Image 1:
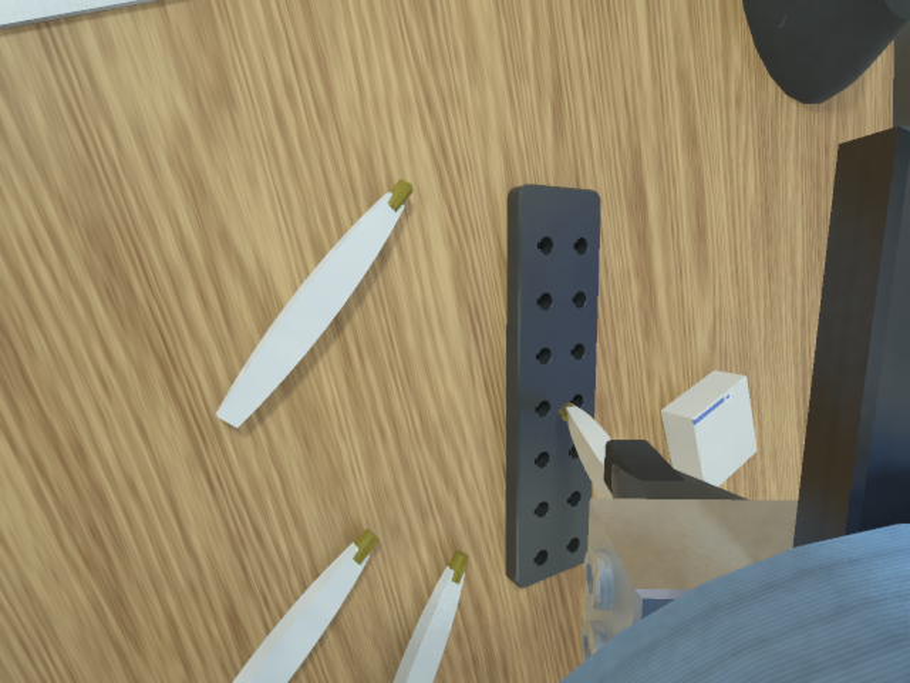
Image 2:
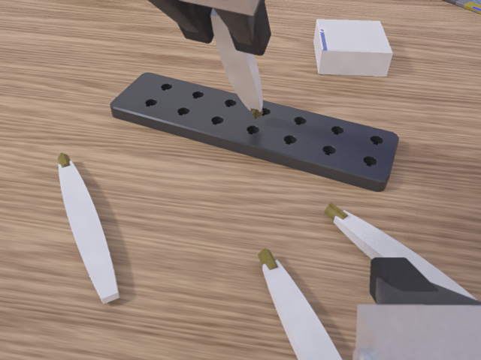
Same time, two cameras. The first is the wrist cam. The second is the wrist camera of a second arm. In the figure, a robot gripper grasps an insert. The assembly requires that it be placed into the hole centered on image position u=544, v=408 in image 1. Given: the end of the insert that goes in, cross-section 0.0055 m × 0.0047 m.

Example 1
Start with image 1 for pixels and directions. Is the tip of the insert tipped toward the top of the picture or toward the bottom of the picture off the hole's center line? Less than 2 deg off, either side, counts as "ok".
up

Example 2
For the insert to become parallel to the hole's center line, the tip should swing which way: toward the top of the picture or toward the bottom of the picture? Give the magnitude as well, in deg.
13 deg down

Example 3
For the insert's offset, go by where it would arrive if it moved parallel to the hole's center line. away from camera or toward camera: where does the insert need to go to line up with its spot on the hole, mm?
toward camera, 4.8 mm

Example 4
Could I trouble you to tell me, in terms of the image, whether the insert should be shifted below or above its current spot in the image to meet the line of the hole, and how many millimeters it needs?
Below, 2.1 mm

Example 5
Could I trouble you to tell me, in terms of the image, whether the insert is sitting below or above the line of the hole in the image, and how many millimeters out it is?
Above, 2.1 mm

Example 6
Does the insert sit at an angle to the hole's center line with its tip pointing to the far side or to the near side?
far side

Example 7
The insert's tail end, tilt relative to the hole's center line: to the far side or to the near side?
near side

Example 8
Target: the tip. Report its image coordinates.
(568, 410)

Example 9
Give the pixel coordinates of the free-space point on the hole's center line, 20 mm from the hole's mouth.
(590, 424)

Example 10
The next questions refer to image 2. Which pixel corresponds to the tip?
(257, 112)

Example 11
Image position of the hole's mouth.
(252, 129)

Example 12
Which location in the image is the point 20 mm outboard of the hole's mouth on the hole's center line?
(254, 90)

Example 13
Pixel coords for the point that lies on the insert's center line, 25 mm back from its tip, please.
(248, 87)

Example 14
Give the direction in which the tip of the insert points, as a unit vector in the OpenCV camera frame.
[0.18, 0.24, 0.95]

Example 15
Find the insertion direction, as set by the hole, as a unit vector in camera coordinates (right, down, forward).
[-0.01, 0.71, 0.70]

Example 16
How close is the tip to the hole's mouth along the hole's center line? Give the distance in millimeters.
5.6 mm

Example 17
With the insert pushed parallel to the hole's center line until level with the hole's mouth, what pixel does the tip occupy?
(257, 122)

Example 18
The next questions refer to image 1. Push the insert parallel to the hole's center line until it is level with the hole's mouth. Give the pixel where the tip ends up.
(556, 406)
